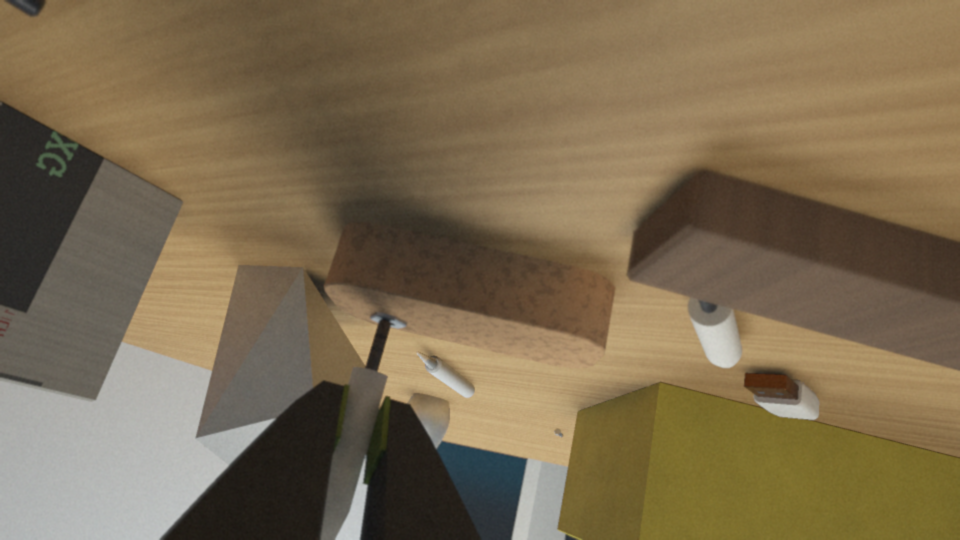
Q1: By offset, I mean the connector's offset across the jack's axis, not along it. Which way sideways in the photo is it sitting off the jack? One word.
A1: left

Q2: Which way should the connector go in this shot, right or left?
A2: It should go right.

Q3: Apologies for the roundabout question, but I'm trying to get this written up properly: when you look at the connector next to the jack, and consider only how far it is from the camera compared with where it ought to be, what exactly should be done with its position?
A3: Move it farther from the camera
